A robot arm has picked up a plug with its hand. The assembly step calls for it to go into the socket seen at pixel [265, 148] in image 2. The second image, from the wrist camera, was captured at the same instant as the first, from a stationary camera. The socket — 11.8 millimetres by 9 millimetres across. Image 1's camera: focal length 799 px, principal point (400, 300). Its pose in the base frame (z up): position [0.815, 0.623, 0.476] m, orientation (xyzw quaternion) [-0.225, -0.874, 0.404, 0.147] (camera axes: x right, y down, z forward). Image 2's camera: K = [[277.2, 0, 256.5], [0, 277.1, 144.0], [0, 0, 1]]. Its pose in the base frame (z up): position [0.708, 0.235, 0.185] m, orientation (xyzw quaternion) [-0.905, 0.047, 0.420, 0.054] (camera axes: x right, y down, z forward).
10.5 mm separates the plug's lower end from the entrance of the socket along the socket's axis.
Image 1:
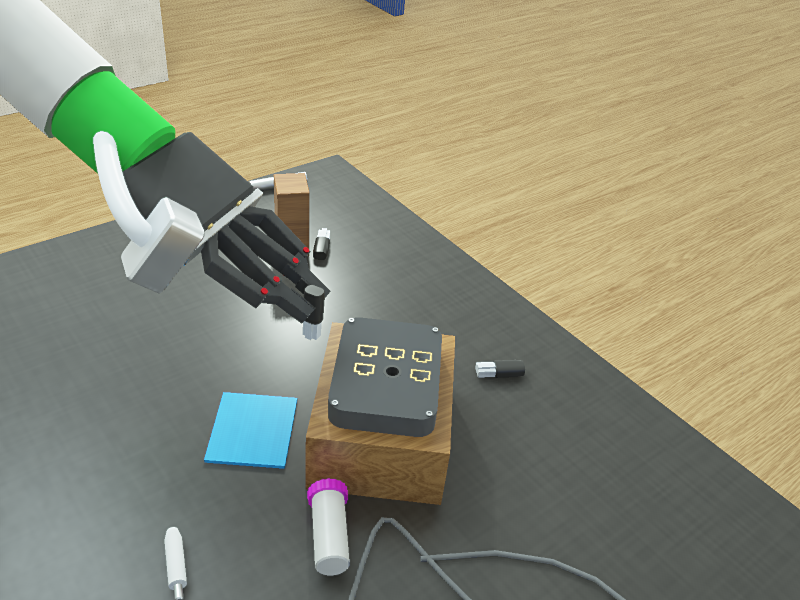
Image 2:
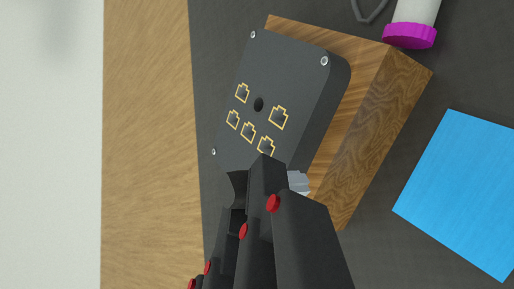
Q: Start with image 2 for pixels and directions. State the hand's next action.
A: Swing the plug's tail end 3.3° nearer to the camera, pivoting on its tip. Turn it 20.4° anticlockwise, as seen from its tail end. Move the plug 18.7 mm toward the top of the picture and 36.8 mm further from the camera. Then guide it straight in.
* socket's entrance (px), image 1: (367, 349)
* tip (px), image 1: (311, 335)
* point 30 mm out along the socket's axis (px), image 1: (369, 318)
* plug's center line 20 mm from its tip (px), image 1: (312, 313)
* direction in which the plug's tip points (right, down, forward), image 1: [-0.12, 0.80, 0.59]
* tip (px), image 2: (301, 184)
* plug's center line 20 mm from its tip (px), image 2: (267, 187)
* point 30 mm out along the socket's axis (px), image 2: (223, 145)
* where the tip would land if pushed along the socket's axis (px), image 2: (315, 183)
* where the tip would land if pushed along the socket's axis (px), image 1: (311, 345)

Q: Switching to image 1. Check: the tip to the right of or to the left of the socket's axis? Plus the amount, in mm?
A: 41.2 mm left

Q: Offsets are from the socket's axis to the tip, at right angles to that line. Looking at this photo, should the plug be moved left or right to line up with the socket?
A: It should be moved right.

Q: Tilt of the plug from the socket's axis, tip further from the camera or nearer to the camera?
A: nearer

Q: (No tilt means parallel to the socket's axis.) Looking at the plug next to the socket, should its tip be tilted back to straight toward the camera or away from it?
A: Its tip should be tilted back away from the camera.

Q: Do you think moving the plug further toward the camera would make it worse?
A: No

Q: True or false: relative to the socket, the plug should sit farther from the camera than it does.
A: False
